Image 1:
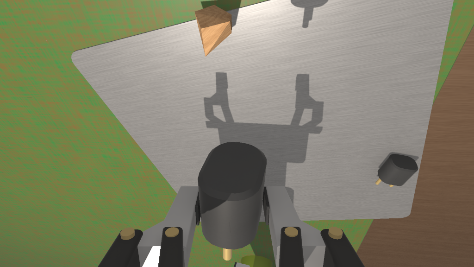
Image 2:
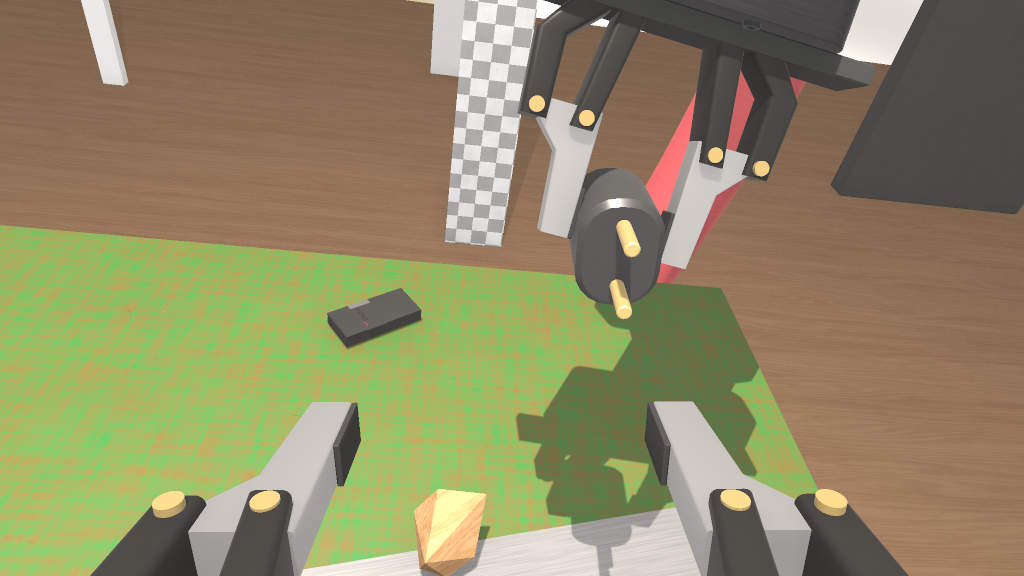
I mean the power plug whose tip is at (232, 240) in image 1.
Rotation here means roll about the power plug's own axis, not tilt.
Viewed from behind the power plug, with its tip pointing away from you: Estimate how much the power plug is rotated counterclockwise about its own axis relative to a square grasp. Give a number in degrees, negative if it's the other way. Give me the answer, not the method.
-14

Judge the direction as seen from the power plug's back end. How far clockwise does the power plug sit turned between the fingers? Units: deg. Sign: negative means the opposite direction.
+14

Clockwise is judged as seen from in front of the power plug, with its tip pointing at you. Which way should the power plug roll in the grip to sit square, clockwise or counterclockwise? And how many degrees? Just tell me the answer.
clockwise, 14°
